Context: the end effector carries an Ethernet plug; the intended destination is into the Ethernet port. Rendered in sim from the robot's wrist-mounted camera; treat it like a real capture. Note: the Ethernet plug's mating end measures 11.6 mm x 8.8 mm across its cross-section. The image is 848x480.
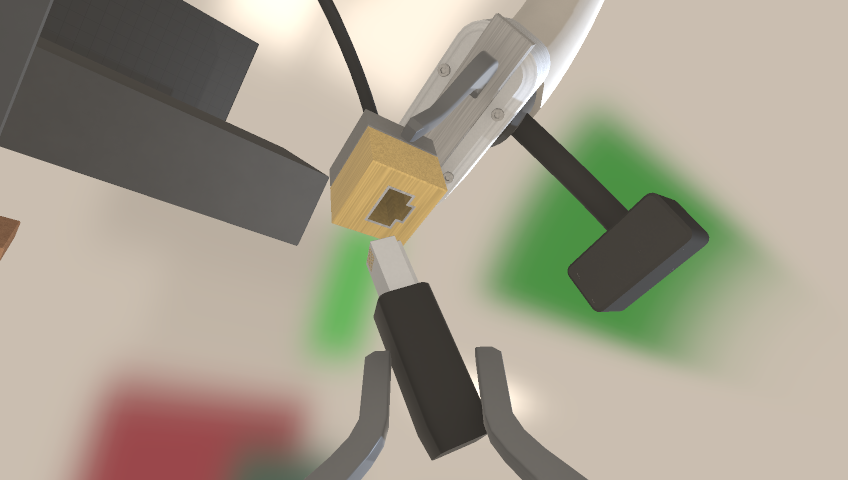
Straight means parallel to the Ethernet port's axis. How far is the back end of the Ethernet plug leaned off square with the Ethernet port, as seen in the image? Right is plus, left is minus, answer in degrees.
13°
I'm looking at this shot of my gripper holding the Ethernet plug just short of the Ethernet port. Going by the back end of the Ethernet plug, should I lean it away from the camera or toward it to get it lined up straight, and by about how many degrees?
Toward the camera, 16°
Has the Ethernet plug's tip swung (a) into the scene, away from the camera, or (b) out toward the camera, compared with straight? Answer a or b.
b
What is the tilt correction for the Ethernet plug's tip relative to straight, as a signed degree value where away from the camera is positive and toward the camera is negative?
+16°
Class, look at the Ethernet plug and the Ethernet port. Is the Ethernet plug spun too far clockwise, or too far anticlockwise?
anticlockwise
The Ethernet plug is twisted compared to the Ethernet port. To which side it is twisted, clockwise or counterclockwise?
Counterclockwise
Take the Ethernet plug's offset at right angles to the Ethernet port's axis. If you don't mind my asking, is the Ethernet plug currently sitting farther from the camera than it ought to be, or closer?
farther
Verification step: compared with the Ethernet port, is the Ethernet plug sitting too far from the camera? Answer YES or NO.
YES
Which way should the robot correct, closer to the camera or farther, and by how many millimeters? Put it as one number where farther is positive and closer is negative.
-3 mm
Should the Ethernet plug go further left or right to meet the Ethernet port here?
right
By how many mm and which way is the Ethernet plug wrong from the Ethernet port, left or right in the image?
4 mm left
